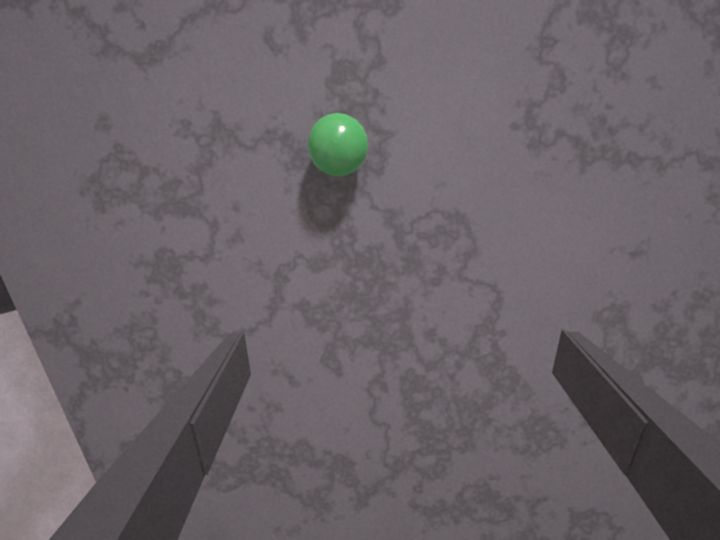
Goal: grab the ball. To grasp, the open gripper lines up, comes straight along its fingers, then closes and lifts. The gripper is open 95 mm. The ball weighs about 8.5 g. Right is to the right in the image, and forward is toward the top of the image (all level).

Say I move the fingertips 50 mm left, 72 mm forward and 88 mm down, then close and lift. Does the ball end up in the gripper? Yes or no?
Yes
